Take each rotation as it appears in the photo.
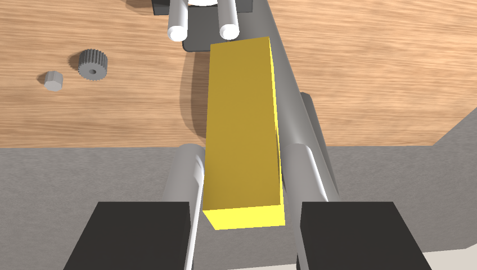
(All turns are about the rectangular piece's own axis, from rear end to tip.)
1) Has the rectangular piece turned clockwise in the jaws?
No

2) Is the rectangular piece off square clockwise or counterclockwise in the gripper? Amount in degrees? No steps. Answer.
10° counterclockwise
